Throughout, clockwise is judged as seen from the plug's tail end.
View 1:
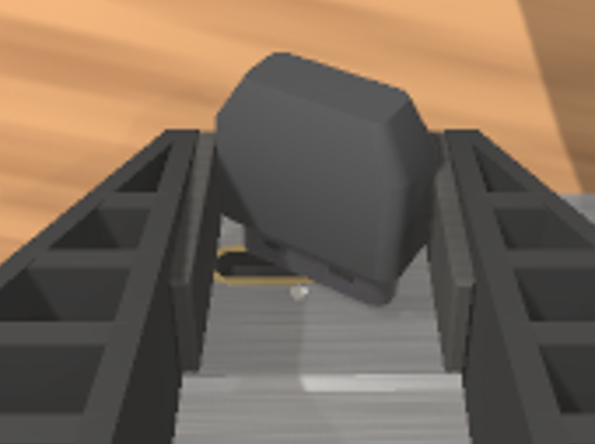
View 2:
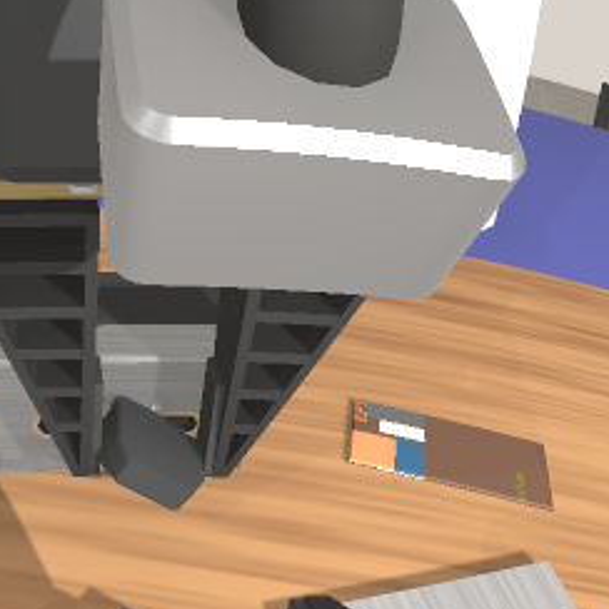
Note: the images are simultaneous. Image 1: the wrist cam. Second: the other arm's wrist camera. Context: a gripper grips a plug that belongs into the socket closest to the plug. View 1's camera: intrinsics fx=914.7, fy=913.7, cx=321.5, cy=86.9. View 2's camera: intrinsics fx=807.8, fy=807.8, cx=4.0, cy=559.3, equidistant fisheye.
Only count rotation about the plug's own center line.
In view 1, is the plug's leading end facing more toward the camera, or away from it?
away
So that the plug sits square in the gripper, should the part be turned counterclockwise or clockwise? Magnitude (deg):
counterclockwise, 30.5°
